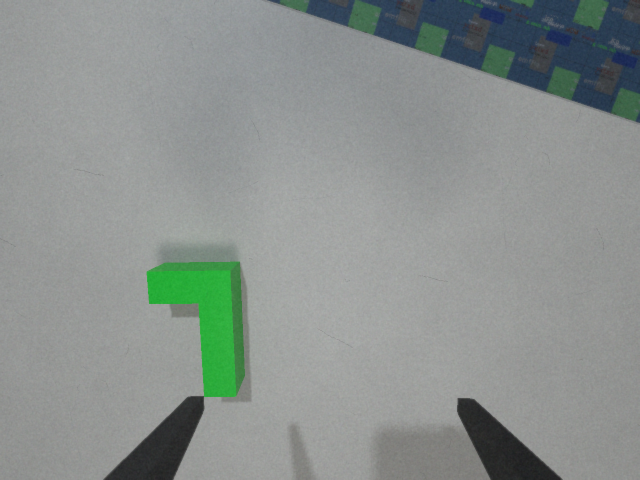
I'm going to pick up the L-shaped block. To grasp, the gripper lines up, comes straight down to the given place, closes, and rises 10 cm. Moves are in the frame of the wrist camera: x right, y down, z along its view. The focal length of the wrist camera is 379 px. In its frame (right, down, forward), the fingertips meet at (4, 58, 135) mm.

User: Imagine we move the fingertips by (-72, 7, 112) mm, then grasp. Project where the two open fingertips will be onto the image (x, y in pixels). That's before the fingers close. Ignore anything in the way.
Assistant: (146, 338) and (283, 339)

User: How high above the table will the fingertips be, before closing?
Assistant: 15 mm

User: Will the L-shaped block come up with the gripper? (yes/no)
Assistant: yes

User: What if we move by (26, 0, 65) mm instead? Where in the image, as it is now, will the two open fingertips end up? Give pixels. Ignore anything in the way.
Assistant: (290, 349) and (461, 351)

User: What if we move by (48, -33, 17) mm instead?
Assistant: (335, 301) and (561, 303)

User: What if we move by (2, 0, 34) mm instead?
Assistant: (231, 369) and (432, 371)

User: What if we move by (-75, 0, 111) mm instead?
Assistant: (140, 329) and (279, 330)

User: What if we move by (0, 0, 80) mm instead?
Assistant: (247, 342) and (406, 343)

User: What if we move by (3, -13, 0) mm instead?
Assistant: (212, 365) and (465, 366)

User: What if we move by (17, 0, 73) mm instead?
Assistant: (276, 345) and (440, 346)

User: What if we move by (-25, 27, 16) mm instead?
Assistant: (153, 452) and (380, 454)
